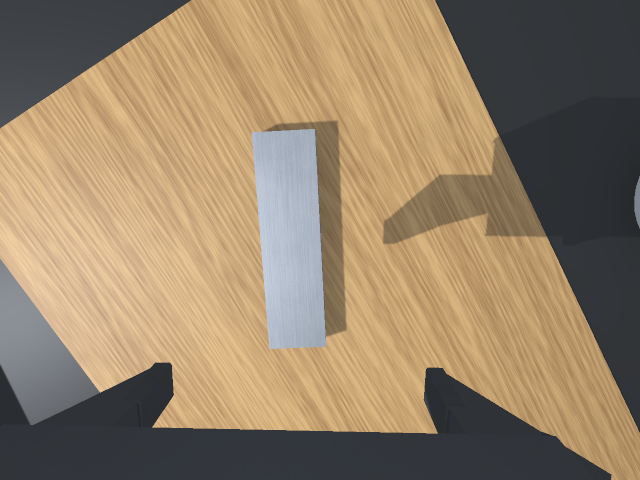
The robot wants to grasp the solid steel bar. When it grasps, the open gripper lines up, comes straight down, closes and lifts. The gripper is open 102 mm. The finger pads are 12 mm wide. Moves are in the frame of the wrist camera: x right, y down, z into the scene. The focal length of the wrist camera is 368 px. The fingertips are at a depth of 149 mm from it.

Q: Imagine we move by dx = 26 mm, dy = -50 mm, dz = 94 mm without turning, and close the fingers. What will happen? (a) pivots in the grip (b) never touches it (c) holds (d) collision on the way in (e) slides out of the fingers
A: d

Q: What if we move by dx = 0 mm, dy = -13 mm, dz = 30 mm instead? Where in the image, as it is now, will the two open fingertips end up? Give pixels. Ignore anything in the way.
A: [197, 330] and [406, 334]

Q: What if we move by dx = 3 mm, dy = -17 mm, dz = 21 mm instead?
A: [197, 324] and [417, 328]

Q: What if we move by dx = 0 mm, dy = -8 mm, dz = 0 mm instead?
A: [173, 358] and [424, 363]

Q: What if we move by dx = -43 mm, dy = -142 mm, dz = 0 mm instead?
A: [67, 30] and [317, 32]
